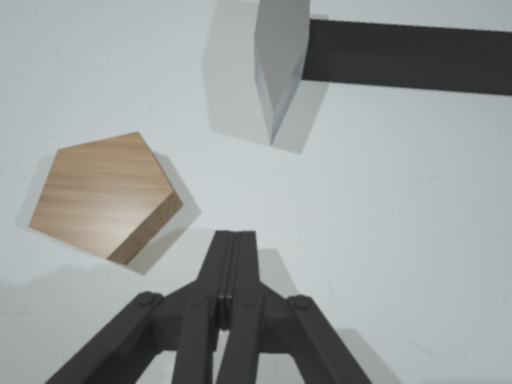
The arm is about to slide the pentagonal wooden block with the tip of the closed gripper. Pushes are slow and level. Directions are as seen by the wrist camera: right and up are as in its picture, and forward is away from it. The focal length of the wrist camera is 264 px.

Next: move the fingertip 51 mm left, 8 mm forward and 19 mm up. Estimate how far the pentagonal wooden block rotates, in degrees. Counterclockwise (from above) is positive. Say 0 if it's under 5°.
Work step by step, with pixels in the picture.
The push goes from (236, 245) to (127, 202).
In the picture, it goes mostly left.
The center of mass is at (112, 195).
The push's line passes through the center of mass.
Pushing left, through the center of mass, slides it with almost no turn.
Answer: 0

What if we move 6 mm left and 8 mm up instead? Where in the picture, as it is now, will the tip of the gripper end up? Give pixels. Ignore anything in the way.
(221, 227)
